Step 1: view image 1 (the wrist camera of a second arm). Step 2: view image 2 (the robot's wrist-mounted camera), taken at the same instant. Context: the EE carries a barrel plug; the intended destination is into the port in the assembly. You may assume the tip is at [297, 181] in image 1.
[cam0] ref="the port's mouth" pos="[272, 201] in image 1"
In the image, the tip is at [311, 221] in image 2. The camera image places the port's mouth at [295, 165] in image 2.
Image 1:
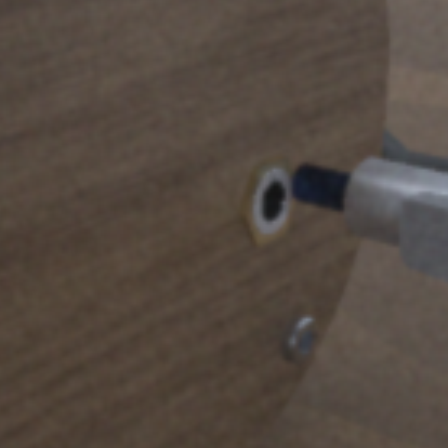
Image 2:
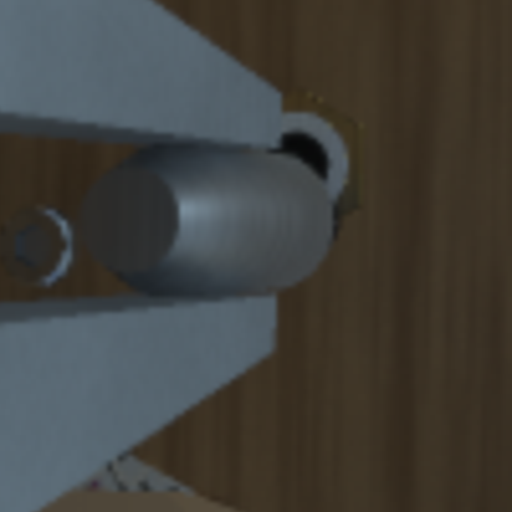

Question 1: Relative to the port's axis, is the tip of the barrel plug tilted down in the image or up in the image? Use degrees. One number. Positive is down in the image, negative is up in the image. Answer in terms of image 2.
0
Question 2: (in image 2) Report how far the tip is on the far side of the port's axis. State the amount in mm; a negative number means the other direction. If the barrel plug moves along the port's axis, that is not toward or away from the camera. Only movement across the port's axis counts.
-1.9
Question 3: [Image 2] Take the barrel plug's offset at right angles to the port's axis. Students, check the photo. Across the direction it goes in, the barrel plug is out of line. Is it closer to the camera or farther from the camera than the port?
Closer
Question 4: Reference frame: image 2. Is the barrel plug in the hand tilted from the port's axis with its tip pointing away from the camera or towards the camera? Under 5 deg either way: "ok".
ok
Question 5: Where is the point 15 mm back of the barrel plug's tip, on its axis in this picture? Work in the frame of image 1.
[391, 203]
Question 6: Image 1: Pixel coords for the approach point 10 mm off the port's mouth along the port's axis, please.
[334, 216]
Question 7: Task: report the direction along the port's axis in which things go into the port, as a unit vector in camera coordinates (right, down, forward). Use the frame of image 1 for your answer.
[-0.81, -0.13, 0.58]
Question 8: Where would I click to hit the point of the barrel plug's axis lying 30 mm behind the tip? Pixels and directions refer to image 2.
[177, 220]
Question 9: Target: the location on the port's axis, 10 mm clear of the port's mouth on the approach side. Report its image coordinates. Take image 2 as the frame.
[255, 162]
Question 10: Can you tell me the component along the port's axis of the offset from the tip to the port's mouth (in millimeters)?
0.9 mm
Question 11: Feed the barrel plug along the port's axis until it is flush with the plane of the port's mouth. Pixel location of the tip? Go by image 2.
[314, 222]
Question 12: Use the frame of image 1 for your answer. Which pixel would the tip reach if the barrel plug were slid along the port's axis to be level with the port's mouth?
[292, 180]
